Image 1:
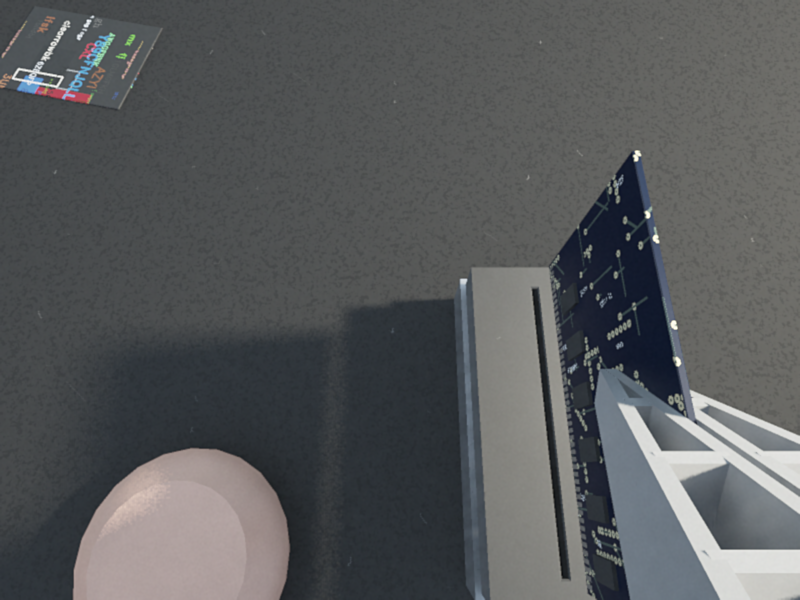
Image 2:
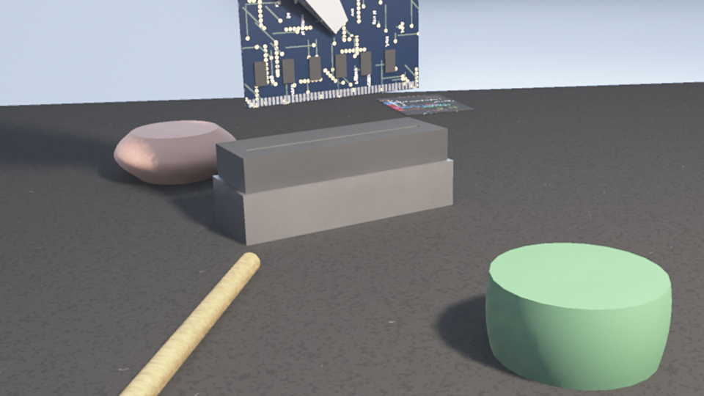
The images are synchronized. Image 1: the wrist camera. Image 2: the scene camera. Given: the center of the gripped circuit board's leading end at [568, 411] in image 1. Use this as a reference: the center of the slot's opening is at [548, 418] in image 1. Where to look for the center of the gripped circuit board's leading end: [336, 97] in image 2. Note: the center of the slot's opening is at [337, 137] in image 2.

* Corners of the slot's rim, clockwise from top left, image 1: [532, 292], [538, 292], [568, 572], [561, 572]
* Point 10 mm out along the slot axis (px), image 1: [557, 415]
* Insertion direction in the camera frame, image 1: [0.00, 0.34, 0.94]
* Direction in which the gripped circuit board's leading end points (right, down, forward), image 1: [0.00, 0.34, 0.94]
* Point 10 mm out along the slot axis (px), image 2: [336, 117]
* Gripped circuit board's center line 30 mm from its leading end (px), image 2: [334, 36]
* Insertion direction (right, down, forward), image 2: [0.03, 0.96, 0.29]
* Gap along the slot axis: 20.1 mm
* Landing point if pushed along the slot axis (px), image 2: [337, 137]
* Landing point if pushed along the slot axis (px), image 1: [548, 418]
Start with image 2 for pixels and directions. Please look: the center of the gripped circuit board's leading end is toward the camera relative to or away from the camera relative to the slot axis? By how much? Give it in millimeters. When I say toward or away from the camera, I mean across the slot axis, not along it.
Away, 0.1 mm
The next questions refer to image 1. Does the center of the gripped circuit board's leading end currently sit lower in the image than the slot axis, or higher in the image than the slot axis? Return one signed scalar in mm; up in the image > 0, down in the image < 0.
+0.2
